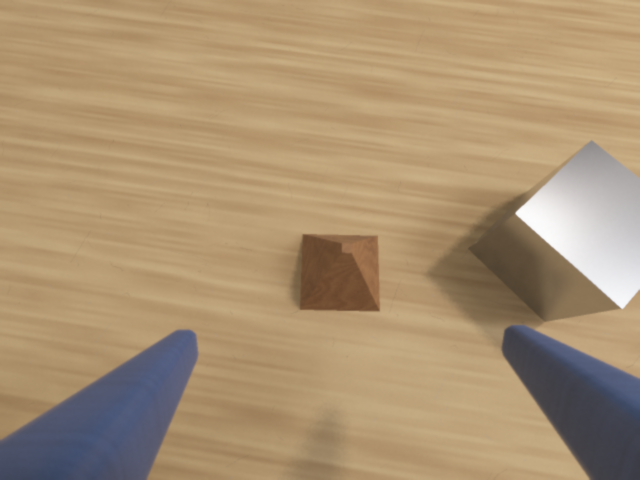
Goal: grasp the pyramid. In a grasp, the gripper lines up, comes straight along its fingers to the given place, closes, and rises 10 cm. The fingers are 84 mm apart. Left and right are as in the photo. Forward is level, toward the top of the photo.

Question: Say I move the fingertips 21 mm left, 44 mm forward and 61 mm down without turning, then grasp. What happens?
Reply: It's held firmly, and lifts cleanly.

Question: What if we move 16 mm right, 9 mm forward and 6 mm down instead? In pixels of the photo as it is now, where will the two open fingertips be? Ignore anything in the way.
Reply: [261, 312] and [543, 308]

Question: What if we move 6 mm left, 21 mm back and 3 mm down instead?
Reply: [169, 426] and [485, 421]

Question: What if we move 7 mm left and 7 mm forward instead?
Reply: [173, 319] and [474, 315]

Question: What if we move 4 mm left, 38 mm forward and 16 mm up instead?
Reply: [179, 191] and [497, 189]

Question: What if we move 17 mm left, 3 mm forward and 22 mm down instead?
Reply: [165, 338] and [420, 335]

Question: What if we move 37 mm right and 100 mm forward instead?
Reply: [329, 50] and [565, 49]

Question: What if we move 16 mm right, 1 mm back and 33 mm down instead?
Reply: [270, 350] and [504, 347]
